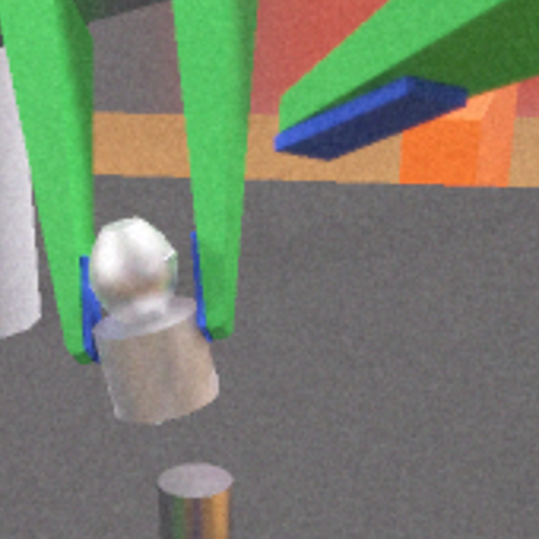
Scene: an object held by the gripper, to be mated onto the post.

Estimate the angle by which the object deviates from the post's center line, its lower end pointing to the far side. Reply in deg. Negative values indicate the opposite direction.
-2.0

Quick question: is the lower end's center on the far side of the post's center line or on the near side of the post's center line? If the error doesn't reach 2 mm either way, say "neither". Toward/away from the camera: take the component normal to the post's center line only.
Far side

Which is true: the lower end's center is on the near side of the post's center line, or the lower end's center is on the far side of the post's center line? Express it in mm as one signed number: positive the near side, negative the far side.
-20.3

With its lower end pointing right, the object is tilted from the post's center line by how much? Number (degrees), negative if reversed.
12.2
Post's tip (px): (194, 480)
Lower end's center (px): (167, 401)
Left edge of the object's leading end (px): (116, 413)
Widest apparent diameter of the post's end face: 75 px
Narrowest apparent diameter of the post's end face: 33 px
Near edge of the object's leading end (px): (166, 421)
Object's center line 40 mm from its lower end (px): (121, 228)
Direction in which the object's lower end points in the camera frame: [0.27, 0.87, 0.42]
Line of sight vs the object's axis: 69.7°
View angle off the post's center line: 63.5°
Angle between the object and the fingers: 44.0°
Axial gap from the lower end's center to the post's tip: 9.6 mm
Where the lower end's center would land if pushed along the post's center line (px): (168, 441)
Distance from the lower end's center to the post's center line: 21.0 mm
